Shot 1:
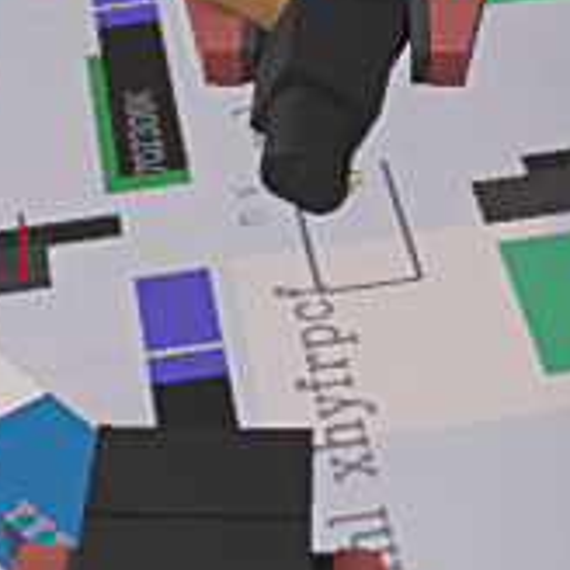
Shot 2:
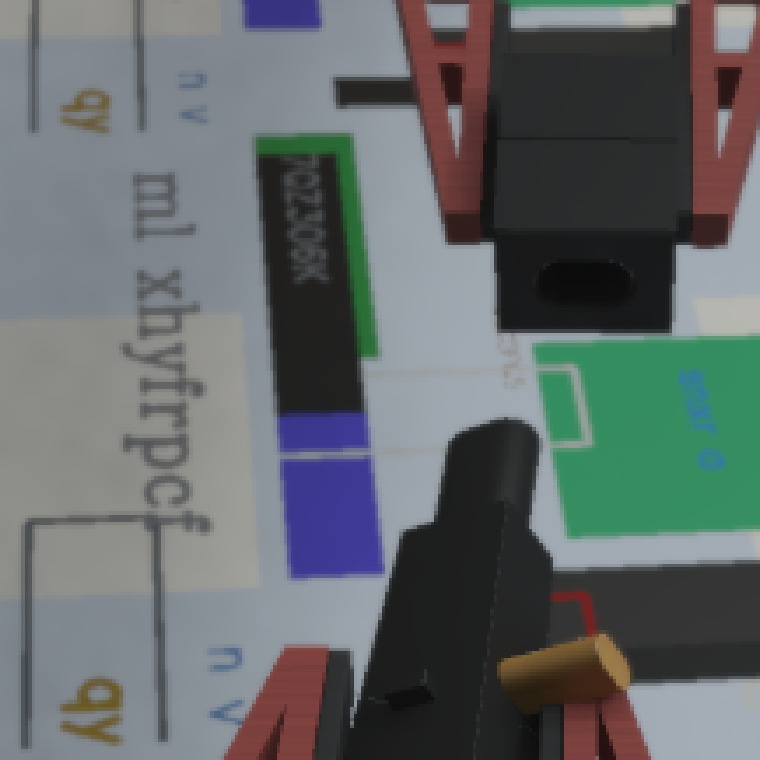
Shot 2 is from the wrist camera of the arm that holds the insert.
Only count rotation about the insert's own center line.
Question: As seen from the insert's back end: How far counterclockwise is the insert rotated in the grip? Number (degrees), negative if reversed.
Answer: +28
